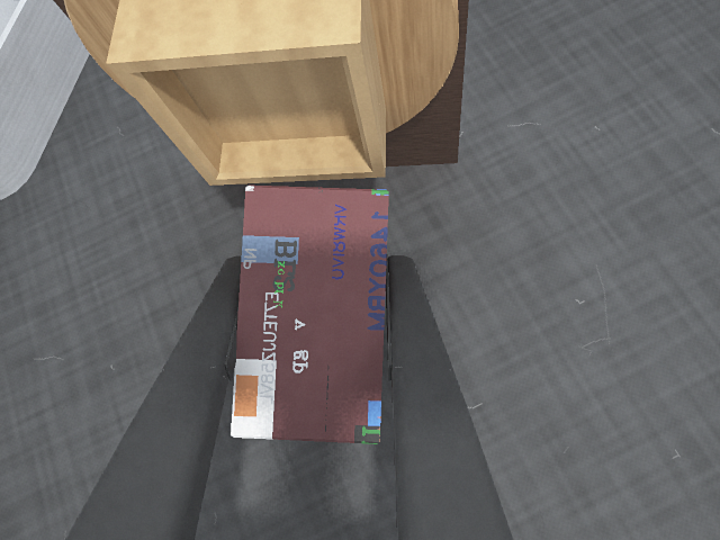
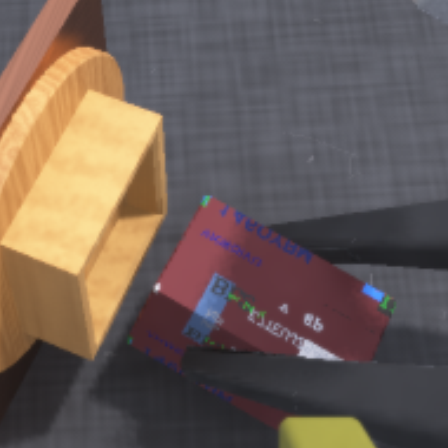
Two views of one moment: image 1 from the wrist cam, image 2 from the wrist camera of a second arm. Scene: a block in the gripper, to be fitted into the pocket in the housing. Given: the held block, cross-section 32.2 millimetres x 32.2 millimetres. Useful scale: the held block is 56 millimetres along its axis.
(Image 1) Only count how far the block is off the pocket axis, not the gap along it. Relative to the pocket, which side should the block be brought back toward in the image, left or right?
Left
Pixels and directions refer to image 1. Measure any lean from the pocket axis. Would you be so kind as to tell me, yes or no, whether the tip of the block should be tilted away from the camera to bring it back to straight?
Yes
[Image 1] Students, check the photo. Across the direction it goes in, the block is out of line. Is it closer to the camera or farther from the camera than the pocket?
Farther
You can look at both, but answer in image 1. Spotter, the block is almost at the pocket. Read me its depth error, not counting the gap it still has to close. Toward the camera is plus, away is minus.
-21 mm
